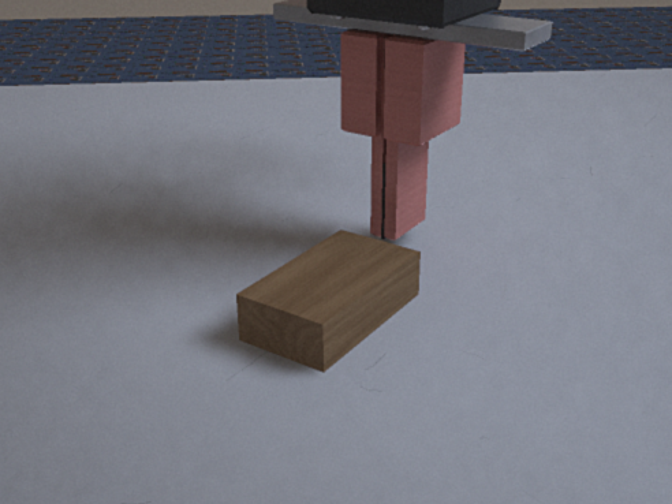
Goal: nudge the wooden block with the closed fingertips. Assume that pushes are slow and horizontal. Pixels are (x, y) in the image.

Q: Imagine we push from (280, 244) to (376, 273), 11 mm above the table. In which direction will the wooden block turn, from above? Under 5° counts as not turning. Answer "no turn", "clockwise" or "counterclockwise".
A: clockwise
